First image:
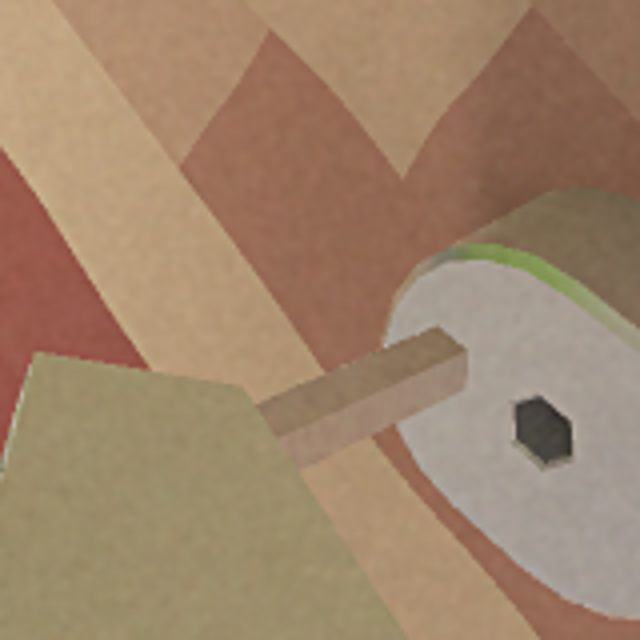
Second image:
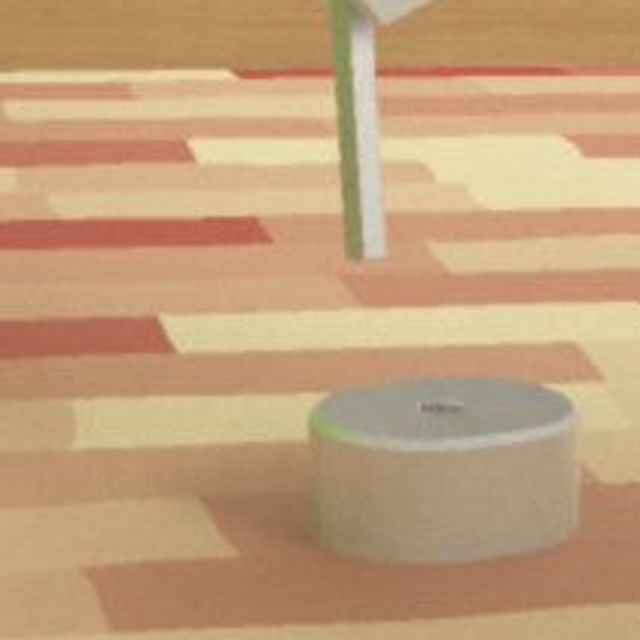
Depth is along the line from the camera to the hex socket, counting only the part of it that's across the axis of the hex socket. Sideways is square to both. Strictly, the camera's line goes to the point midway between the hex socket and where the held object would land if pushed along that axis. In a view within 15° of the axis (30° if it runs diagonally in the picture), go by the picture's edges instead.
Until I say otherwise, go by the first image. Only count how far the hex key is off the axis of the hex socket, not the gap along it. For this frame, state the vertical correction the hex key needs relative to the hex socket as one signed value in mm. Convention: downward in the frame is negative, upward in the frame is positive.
-8 mm
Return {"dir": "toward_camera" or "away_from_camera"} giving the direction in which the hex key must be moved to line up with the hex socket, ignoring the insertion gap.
{"dir": "away_from_camera"}
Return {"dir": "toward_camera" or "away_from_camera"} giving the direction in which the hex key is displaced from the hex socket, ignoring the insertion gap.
{"dir": "toward_camera"}
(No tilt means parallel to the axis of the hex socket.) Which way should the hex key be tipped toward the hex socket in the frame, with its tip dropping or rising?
rising
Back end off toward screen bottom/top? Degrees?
Toward screen top, 3°
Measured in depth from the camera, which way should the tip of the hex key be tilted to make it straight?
Toward the camera
